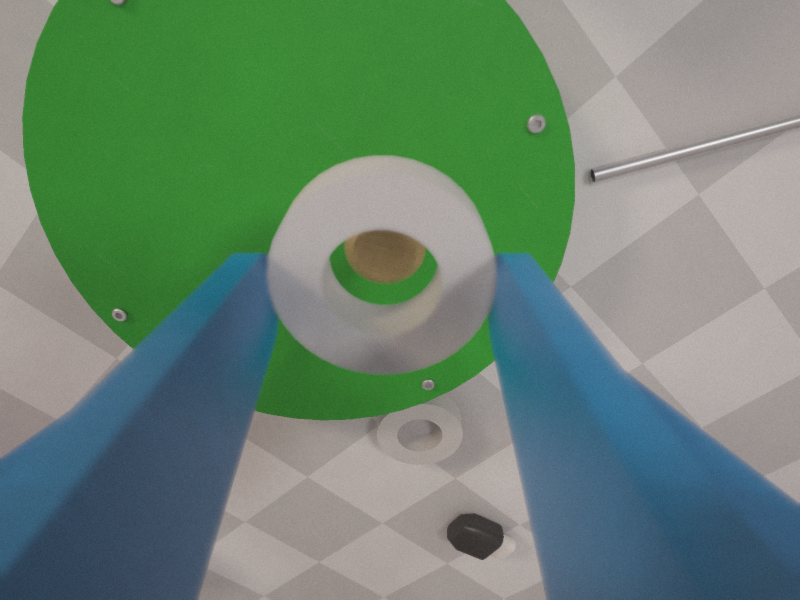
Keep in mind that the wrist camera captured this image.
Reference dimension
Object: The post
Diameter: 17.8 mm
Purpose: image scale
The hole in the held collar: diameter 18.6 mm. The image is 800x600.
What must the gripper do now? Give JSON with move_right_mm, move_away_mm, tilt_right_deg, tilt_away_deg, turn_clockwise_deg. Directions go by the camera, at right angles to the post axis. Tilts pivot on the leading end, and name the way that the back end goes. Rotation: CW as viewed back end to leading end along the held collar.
{"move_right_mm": 0.0, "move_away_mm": 9.0, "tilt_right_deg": 0, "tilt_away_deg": 1, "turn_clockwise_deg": 0}
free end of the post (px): [384, 252]
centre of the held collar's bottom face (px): [383, 258]
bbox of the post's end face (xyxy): [353, 223, 416, 280]
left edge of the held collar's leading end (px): [280, 250]
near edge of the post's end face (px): [386, 223]
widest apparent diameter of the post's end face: 63 px
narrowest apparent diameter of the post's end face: 57 px
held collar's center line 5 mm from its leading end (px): [382, 272]
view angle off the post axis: 26.1 degrees
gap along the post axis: 21 mm
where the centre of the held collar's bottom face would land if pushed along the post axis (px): [387, 213]
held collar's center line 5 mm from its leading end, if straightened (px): [382, 272]
